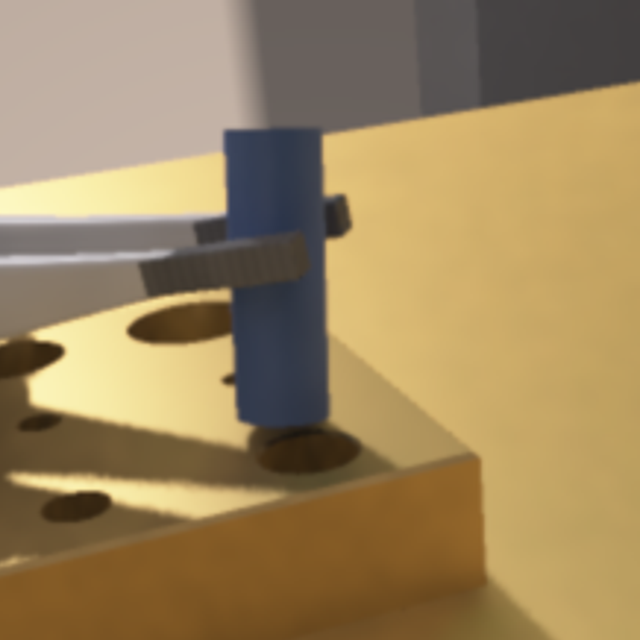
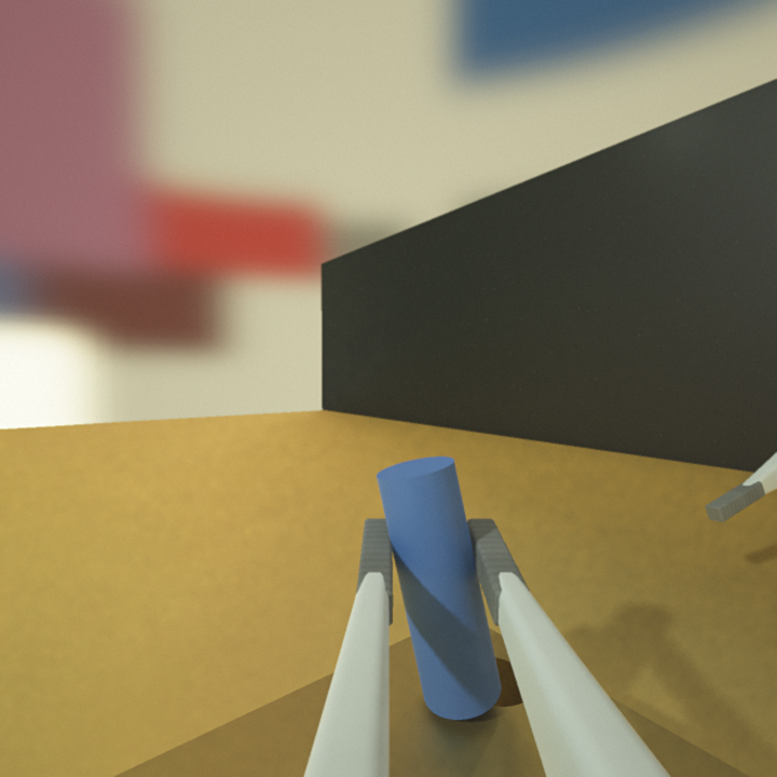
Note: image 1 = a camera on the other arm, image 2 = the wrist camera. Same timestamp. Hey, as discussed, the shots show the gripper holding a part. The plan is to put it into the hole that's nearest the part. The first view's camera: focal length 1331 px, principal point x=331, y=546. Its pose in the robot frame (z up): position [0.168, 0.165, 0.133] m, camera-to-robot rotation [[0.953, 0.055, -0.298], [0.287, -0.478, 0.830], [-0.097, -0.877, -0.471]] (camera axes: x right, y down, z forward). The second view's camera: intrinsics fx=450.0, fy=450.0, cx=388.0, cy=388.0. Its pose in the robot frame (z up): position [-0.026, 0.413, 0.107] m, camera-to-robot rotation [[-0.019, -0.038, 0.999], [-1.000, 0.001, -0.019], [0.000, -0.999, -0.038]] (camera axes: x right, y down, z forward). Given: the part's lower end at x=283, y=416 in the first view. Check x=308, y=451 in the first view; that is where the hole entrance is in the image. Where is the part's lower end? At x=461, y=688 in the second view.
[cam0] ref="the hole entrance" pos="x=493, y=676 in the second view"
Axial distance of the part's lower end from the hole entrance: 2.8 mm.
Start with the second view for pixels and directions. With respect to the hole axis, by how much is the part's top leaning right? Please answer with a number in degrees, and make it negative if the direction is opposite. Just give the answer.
-12
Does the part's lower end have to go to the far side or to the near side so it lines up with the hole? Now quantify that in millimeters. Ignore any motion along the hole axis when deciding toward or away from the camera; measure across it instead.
far side, 10.0 mm
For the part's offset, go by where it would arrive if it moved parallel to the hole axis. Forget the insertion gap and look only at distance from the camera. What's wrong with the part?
Too close to the camera.
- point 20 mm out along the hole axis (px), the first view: x=297, y=352
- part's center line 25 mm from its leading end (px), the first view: x=278, y=289
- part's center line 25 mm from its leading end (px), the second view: x=440, y=588
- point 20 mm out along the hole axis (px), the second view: x=493, y=600
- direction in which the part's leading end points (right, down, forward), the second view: [0.21, 0.98, 0.03]
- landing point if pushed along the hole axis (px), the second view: x=461, y=700
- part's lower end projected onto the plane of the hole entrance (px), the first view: x=284, y=429
